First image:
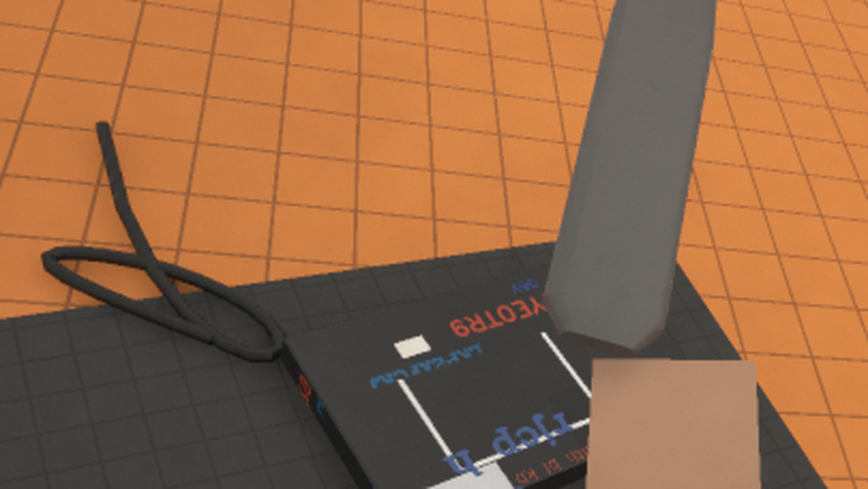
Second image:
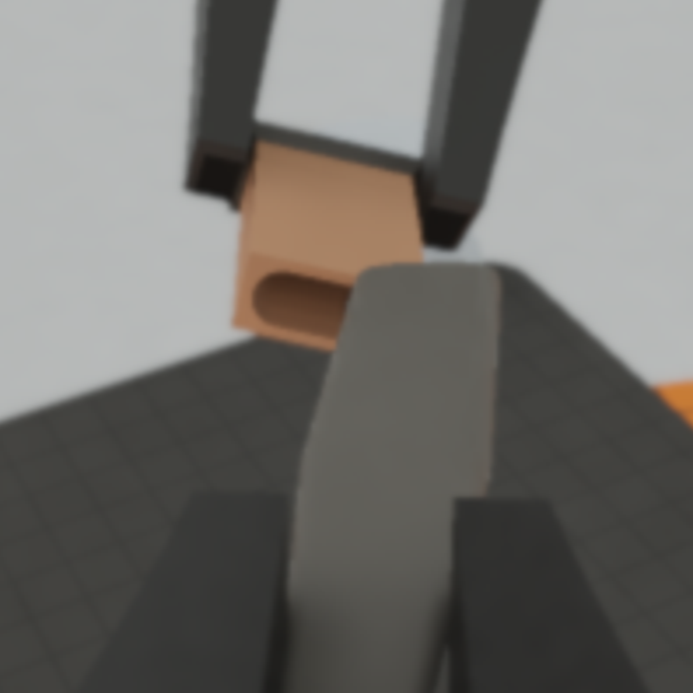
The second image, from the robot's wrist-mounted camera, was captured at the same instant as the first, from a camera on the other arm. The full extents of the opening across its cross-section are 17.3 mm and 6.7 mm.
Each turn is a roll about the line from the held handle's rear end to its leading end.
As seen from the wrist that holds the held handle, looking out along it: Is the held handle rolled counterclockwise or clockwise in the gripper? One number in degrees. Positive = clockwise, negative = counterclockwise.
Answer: -4

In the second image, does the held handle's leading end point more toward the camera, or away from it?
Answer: away

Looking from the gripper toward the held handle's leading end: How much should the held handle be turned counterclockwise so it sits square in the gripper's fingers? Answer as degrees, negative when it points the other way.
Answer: -4

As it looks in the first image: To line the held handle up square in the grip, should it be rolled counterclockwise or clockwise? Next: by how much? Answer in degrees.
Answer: 4 deg counterclockwise
